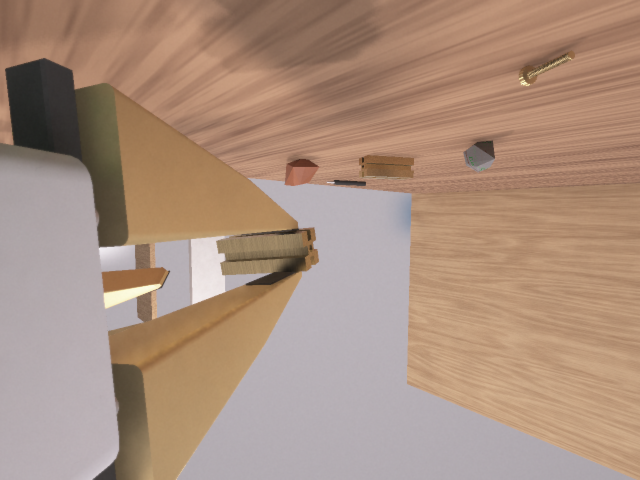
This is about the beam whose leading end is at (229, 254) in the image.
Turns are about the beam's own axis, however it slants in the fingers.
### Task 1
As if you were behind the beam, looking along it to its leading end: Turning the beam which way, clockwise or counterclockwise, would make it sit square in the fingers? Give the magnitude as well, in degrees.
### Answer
clockwise, 7.0°
